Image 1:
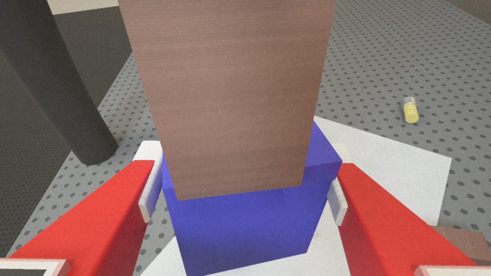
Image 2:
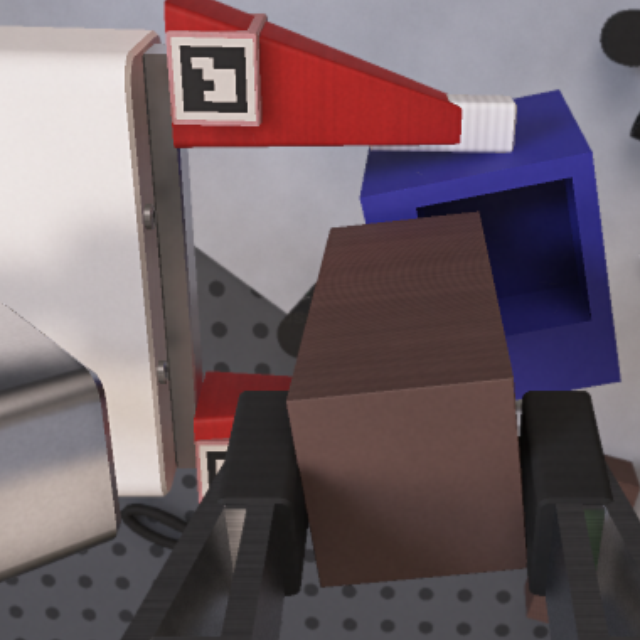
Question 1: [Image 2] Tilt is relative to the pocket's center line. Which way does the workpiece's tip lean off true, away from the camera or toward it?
Away
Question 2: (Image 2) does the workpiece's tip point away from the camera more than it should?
yes
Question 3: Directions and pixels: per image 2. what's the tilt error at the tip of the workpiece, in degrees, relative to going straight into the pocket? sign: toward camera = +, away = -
-2.6°
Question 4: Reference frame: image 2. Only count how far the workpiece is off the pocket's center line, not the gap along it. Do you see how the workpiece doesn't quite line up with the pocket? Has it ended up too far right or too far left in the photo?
It's ended up too far left.
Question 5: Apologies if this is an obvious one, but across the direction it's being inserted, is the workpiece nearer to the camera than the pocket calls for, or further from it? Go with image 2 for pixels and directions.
further
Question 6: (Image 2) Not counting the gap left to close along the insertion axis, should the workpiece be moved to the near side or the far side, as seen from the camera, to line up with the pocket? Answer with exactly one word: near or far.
near
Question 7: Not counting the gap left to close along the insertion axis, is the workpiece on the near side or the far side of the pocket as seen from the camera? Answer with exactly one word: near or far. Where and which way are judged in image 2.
far
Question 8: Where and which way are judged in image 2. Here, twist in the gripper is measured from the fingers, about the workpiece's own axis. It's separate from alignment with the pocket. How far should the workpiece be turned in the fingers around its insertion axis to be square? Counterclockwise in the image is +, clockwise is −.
-6.4°
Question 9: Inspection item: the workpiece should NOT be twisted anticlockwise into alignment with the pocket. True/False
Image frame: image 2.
False
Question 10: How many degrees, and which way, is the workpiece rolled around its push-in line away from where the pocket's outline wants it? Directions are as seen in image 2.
5.2° clockwise.
